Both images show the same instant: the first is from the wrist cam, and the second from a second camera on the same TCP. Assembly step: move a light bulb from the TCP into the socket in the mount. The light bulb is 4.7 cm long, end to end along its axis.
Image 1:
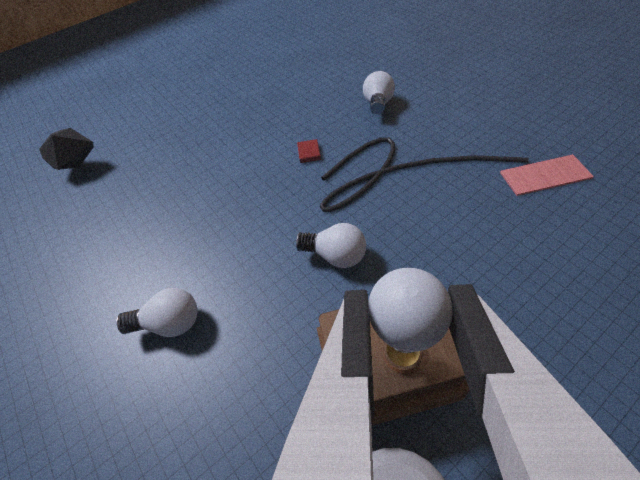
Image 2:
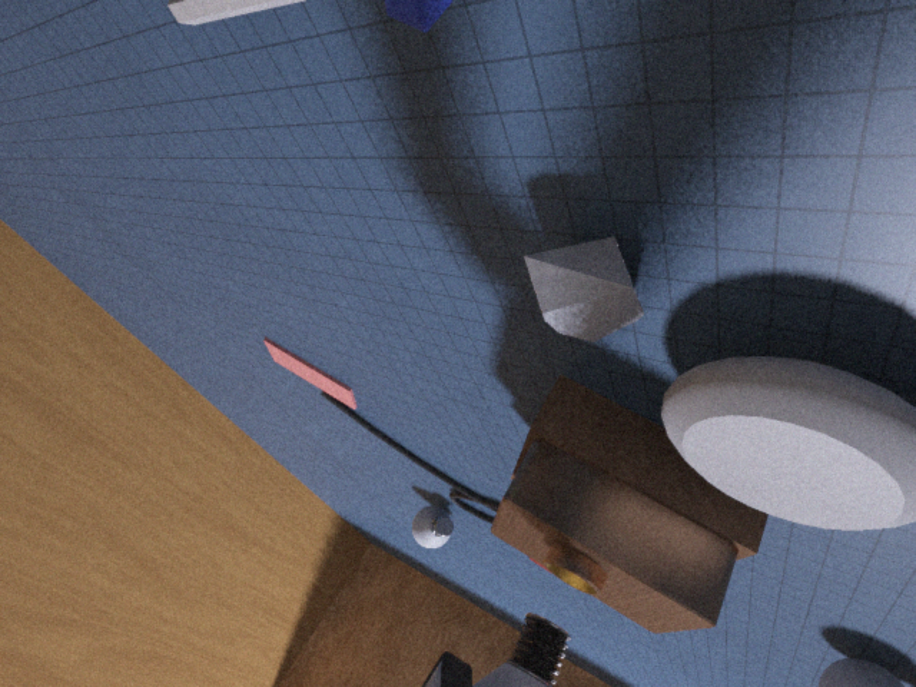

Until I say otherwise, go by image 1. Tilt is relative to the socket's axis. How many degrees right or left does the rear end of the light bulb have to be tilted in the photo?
2° right.

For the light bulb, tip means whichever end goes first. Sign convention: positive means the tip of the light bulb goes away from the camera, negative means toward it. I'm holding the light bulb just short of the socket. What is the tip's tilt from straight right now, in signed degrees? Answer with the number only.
2

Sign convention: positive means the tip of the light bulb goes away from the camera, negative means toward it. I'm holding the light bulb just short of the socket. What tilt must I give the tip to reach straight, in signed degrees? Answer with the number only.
-2

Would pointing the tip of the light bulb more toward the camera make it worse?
No
